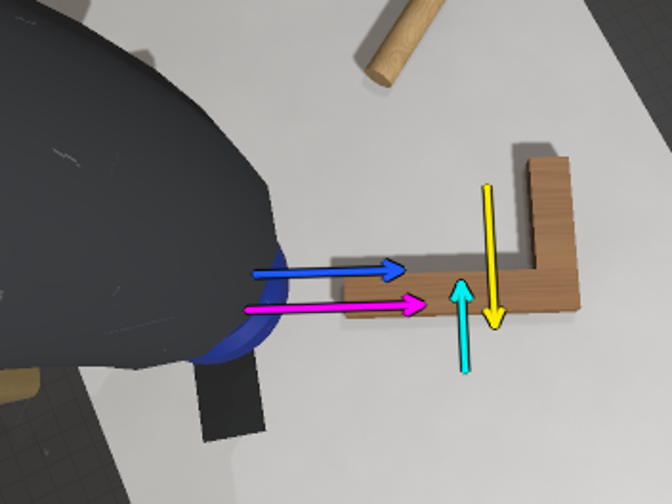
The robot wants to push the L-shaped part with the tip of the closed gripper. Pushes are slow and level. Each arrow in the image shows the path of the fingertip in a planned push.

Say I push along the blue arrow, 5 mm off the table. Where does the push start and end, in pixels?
From (255, 274) to (400, 270)

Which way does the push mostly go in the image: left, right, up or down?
right

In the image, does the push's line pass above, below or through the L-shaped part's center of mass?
Through it

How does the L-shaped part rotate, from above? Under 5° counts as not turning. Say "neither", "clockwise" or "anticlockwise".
neither
